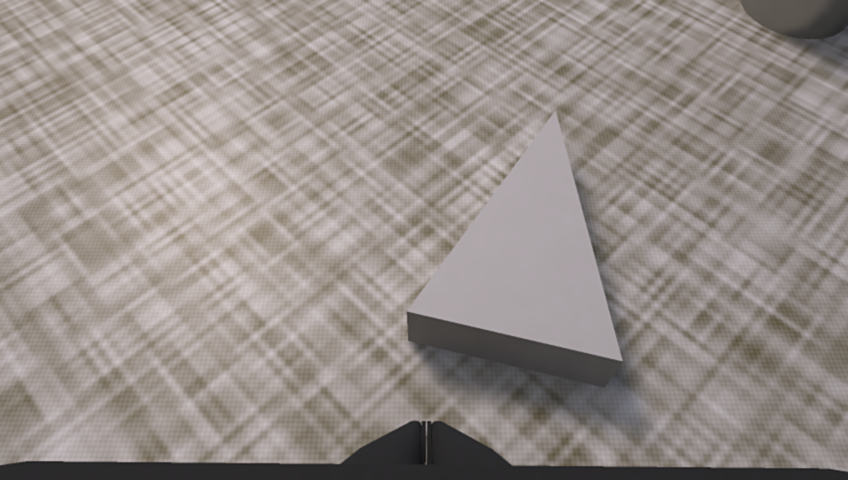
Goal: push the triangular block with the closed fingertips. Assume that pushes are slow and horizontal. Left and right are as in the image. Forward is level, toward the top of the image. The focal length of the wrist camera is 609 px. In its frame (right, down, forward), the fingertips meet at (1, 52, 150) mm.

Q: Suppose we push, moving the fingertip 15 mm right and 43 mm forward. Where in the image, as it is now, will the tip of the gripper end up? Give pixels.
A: (477, 298)

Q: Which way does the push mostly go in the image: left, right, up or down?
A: up

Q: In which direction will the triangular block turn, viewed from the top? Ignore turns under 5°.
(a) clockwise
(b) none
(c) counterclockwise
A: a
